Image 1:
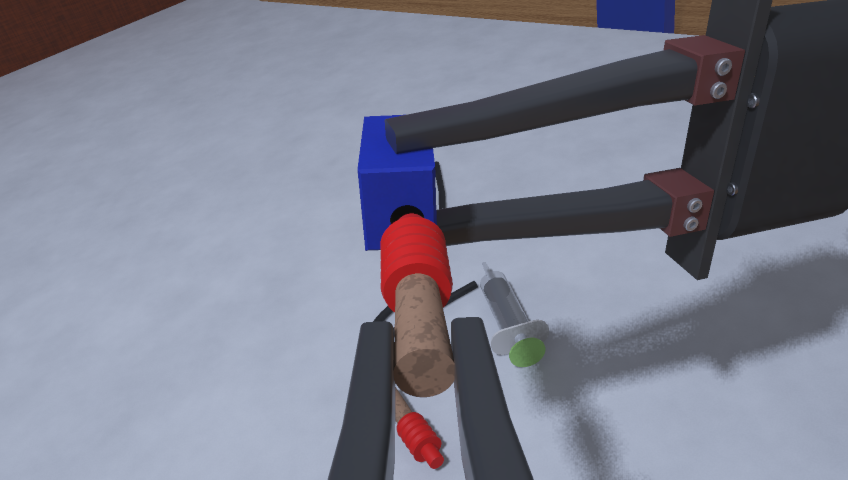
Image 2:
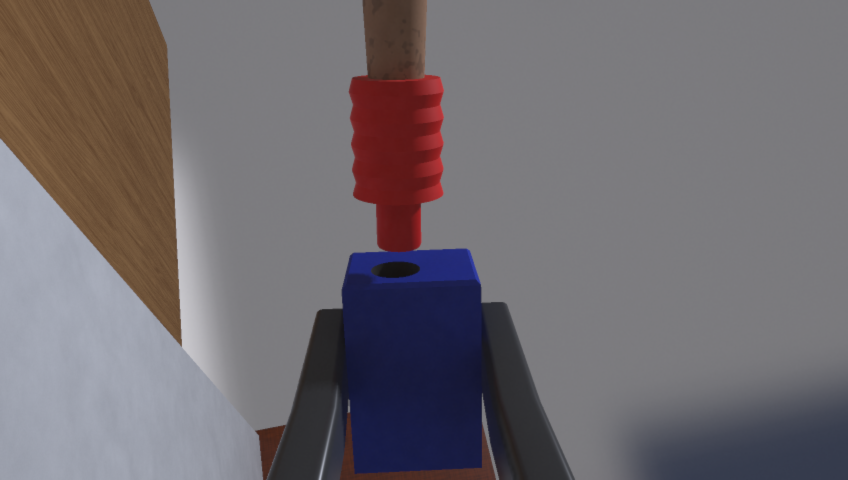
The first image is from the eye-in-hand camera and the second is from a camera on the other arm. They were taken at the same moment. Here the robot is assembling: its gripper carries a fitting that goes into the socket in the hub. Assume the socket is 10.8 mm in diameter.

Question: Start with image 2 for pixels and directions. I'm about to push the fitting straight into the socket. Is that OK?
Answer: Not yet. Move the fitting 1 mm to the left and 1 mm away from the viewer. Then slide it straight in.
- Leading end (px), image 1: (411, 226)
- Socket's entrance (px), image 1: (407, 220)
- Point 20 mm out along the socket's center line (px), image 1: (408, 254)
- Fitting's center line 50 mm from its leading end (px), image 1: (420, 327)
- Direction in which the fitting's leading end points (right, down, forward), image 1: [-0.06, -0.50, 0.86]
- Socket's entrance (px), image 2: (395, 269)
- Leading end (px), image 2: (399, 245)
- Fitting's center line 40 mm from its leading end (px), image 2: (395, 51)
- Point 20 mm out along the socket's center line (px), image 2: (391, 179)
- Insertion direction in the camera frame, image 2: [0.03, 0.95, 0.30]
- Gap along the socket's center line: 6 mm
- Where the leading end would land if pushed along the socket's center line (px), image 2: (400, 271)
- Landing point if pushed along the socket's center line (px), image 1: (410, 217)
